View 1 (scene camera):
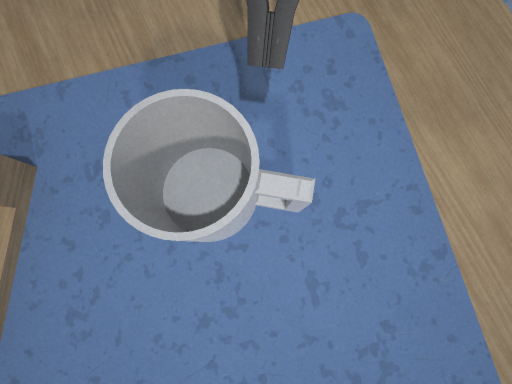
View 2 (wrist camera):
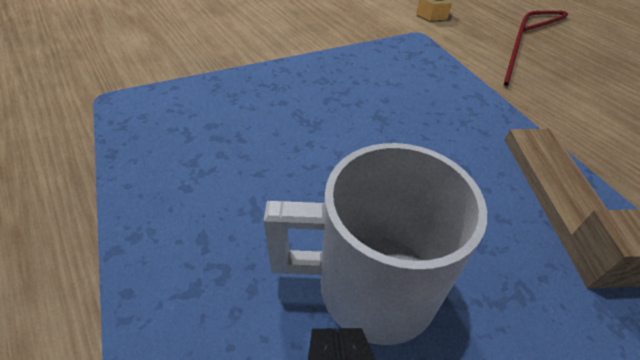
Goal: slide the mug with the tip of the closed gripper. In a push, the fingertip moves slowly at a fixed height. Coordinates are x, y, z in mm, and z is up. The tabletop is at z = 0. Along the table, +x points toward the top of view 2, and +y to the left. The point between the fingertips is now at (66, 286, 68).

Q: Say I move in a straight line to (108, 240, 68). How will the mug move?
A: It slides, and turns counterclockwise by about 35° (seen from above).

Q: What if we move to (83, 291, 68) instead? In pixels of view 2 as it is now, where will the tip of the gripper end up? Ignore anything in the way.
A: (320, 309)
